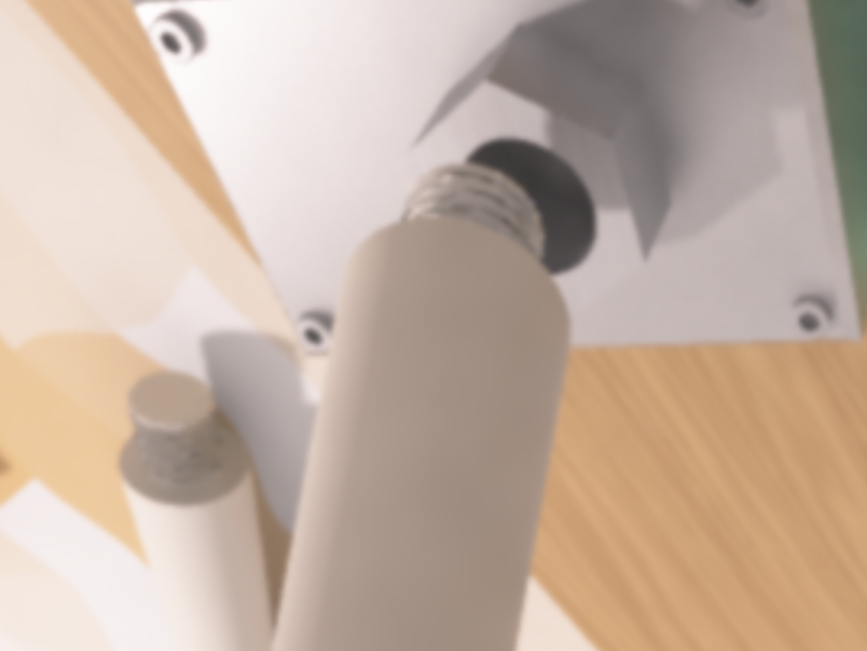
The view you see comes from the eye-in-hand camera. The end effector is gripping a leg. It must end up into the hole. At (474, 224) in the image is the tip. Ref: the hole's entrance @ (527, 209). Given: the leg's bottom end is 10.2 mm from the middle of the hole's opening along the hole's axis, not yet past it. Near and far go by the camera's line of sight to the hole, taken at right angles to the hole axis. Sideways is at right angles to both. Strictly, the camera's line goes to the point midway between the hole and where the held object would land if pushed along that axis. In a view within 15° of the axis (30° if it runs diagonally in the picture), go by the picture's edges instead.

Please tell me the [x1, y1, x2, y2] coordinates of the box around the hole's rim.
[458, 137, 597, 275]
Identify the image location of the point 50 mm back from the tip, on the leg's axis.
(414, 555)
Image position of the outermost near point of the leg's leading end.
(500, 175)
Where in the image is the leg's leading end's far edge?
(450, 270)
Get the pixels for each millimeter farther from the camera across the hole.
7.0
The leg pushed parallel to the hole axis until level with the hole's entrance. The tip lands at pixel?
(503, 174)
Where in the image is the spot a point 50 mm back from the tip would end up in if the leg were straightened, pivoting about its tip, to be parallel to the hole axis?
(306, 521)
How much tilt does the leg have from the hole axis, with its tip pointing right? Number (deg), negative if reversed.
-12
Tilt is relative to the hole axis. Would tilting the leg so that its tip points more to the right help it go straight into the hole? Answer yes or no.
yes
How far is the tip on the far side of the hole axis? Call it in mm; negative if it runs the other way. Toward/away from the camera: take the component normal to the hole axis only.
-1.9
